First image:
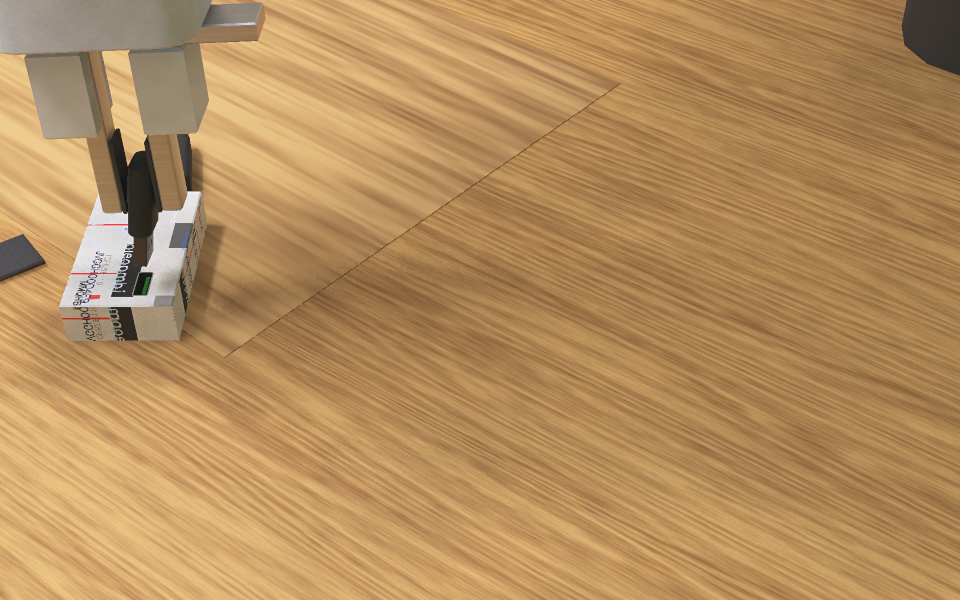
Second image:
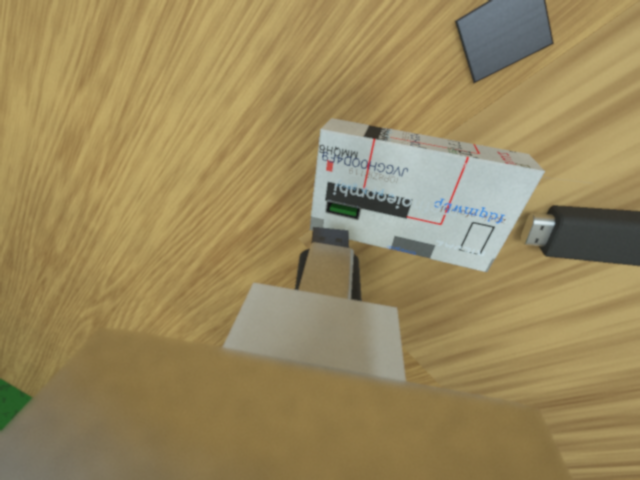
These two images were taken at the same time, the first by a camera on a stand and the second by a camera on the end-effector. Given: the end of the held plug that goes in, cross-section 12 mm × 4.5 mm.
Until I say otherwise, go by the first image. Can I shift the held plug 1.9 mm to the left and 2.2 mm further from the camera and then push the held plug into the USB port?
Not yet. Swing the held plug's rear end 9.9 degrees to the left and 9.9 degrees nearer to the camera, pivoting on its leading end. Then make that move, and push it straight in.
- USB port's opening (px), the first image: [143, 283]
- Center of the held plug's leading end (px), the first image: [143, 258]
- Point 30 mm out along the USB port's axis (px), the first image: [128, 215]
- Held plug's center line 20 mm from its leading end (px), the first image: [143, 205]
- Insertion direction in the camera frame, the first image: [0.00, 0.76, 0.65]
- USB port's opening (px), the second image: [342, 210]
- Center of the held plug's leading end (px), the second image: [330, 233]
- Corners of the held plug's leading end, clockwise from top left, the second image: [312, 226], [348, 229], [346, 239], [311, 236]
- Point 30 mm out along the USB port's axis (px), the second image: [322, 259]
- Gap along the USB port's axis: 12.6 mm
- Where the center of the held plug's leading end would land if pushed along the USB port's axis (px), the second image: [337, 215]
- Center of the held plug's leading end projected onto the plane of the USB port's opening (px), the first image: [149, 286]
